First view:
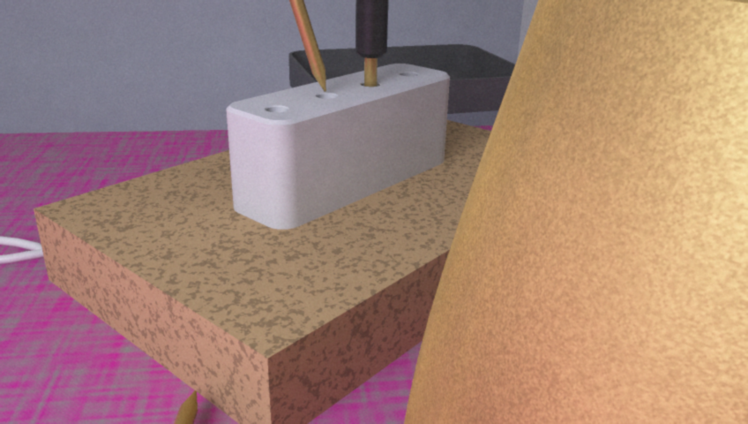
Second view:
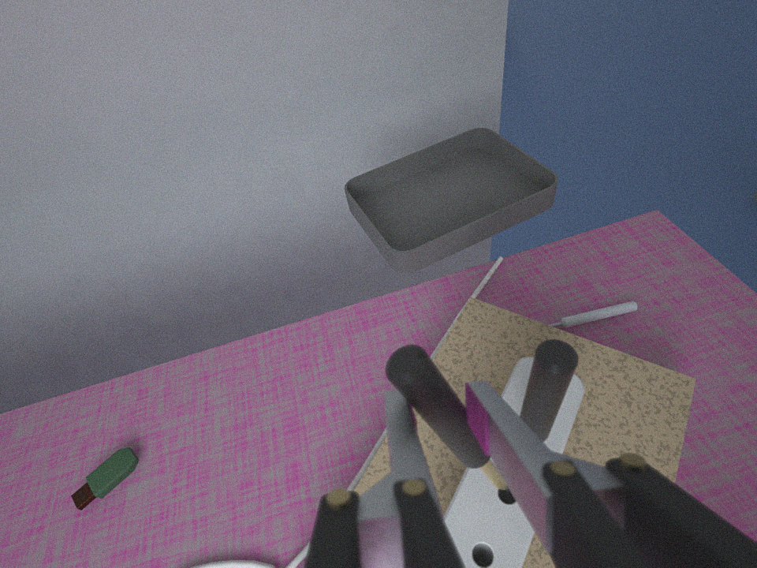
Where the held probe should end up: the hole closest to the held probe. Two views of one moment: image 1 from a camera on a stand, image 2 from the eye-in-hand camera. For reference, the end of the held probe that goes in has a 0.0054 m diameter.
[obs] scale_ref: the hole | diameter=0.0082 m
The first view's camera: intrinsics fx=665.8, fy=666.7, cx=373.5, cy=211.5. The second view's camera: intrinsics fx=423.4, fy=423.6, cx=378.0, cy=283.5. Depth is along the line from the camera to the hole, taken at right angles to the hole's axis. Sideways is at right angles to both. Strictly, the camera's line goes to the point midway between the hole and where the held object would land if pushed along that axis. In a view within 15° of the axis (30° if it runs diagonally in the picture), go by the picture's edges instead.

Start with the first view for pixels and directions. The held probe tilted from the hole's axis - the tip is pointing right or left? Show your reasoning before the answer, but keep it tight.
Tip at (325, 91)
30 mm back along its center line: (301, 15)
If it were straight, that would be at (324, 13)
The difference has a component of 23.5 px left
At about 2.65 px/mm, that's 23.5 / 2.65 = 8.9 mm
Its top leans asin(8.9 / 30) = 17° that way, so its tip points right
So: right

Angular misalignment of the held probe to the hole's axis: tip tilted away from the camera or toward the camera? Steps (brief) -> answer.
If it were straight, the held probe would be seen about 75° from end-on
It's seen about 85° from end-on
Its top leans 85 - 75 = 10° away from the camera, so its tip points toward the camera
So: toward

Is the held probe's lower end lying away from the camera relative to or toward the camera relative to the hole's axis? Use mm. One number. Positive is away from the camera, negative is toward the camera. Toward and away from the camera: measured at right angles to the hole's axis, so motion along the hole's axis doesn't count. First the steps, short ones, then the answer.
The first view: tip at (325, 91), hole at (326, 95)
The second view: tip at (505, 488), hole at (507, 493)
Let g be the gap along the axis, d the offset away from the first view's camera, and s the offset to the right in the first view
s ≈ -0.6 mm
In the first view it looks 1.6 mm out along the axis: 0.97 g + 0.26 d = 1.6
In the second view it looks 1.2 mm out along the axis: 0.27 g + 0.74 d + 0.61 s = 1.2
Solving: g = 1.2 mm, d = 1.7 mm
So: 1.7
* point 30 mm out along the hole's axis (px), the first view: (326, 17)
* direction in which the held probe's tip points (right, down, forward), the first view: [0.28, 0.92, 0.28]
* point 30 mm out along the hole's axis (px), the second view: (514, 471)
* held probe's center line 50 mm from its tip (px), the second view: (466, 440)
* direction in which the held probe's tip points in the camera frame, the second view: [0.46, 0.64, 0.62]
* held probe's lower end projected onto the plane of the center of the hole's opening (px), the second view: (504, 489)
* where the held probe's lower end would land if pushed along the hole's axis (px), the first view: (325, 94)
